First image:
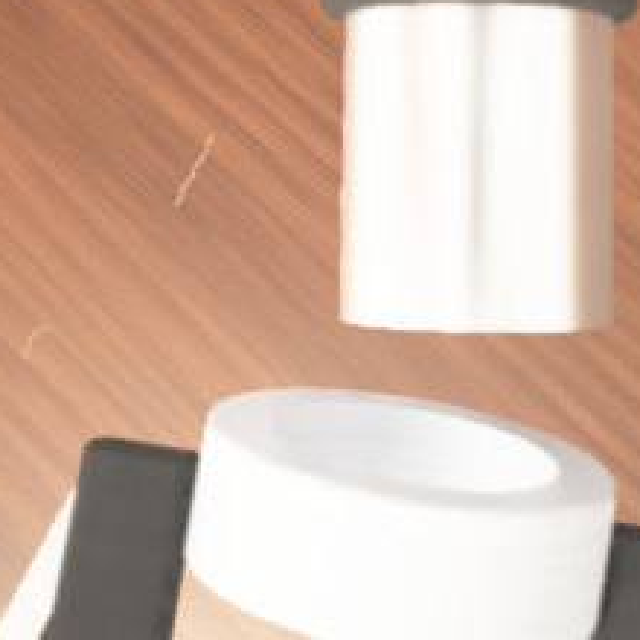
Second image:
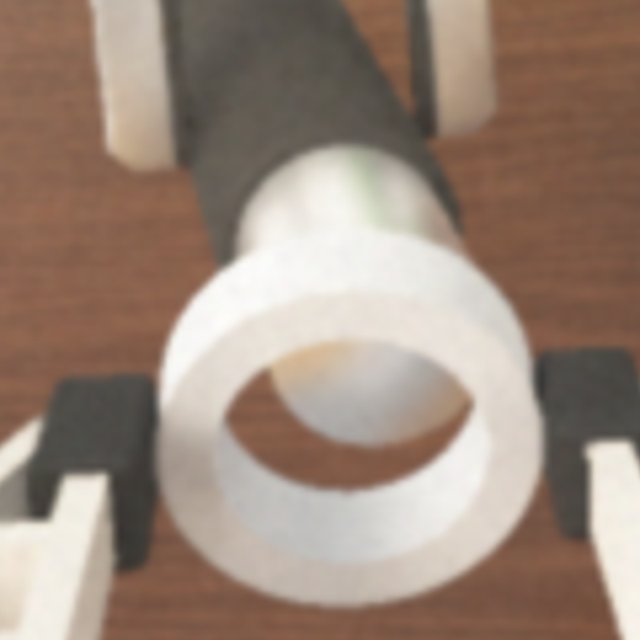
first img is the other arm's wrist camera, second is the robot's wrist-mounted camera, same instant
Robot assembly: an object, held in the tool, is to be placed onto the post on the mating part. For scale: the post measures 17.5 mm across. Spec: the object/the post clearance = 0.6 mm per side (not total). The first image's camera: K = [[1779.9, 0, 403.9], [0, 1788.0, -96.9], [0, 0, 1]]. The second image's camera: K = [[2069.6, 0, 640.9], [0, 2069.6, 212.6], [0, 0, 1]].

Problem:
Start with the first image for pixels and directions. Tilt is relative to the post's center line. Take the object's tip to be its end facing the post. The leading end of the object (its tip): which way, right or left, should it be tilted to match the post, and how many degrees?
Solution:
Left, 9°
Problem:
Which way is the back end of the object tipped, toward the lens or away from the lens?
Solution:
Away from the lens
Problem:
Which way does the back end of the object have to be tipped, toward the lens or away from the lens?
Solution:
Toward the lens
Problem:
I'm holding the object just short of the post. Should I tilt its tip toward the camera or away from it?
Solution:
Away from the camera.
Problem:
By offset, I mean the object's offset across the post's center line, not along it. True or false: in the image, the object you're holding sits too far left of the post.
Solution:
True
